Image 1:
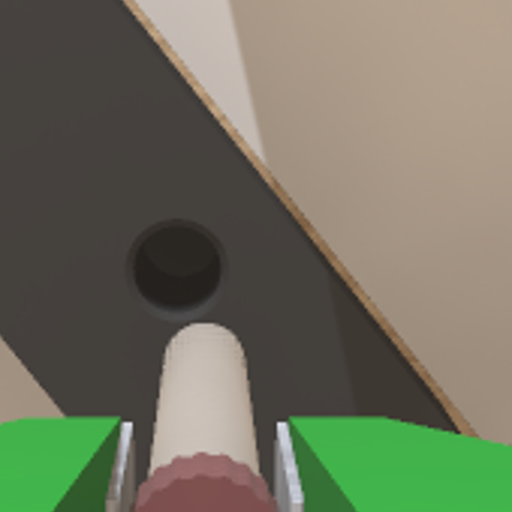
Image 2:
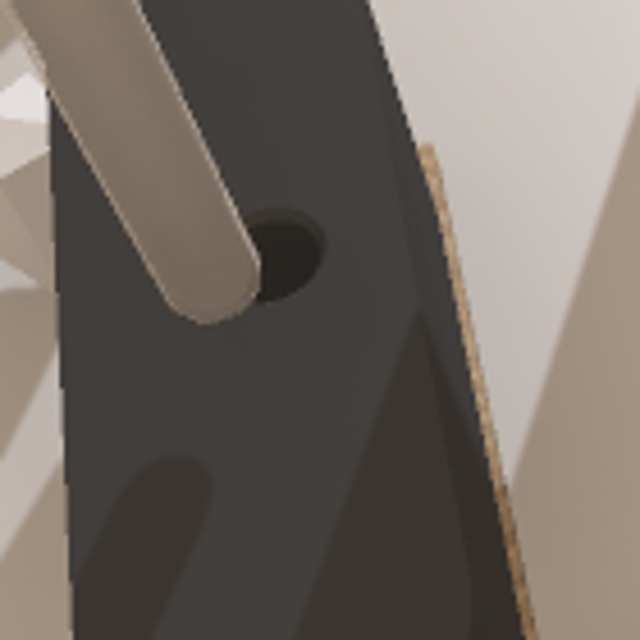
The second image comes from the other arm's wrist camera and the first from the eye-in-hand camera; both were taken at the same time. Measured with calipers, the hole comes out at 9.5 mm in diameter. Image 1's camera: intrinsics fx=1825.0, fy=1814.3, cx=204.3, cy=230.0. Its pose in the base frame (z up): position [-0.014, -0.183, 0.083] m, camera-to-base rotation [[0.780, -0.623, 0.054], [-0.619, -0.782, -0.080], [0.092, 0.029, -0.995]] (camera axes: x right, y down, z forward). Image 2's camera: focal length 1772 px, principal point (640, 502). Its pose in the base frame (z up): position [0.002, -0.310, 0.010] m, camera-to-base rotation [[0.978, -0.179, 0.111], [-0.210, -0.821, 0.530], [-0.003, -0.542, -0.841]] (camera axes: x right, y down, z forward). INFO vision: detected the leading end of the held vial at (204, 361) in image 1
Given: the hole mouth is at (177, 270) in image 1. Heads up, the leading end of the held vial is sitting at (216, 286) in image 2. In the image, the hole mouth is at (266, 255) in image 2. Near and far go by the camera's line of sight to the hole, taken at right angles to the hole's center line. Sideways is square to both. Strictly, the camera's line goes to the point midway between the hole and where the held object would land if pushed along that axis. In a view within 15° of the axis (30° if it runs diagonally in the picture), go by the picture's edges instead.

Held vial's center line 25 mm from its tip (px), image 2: (105, 70)
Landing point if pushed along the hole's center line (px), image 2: (242, 337)
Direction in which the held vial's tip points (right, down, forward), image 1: [0.00, -0.10, 0.99]
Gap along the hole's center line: 7.1 mm
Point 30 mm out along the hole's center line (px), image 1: (172, 311)

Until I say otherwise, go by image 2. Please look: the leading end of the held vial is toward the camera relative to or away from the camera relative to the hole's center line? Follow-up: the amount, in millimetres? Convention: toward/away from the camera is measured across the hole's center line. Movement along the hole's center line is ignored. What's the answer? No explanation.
Toward, 7.6 mm

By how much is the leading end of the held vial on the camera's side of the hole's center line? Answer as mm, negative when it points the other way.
7.6
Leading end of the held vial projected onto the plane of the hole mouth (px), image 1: (204, 349)
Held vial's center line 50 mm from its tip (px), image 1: (204, 473)

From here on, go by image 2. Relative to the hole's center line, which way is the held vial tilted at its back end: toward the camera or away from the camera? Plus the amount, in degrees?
0 deg
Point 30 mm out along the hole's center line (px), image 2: (149, 3)
